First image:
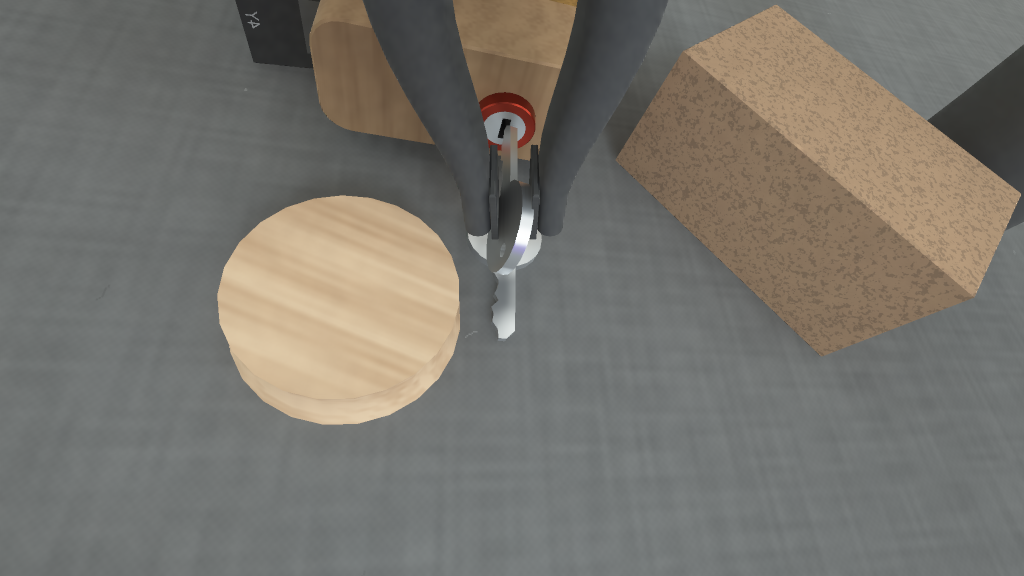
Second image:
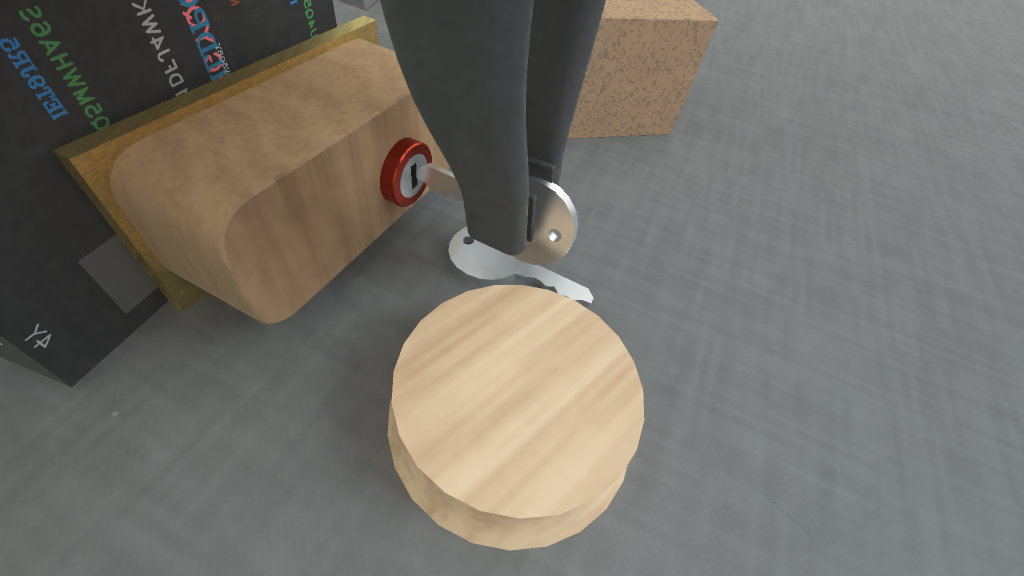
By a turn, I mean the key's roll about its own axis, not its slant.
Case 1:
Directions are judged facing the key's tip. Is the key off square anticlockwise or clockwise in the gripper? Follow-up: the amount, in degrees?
24° anticlockwise
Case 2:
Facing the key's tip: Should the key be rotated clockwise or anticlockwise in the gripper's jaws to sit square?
Clockwise
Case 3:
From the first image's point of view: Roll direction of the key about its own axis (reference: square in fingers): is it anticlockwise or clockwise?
Clockwise
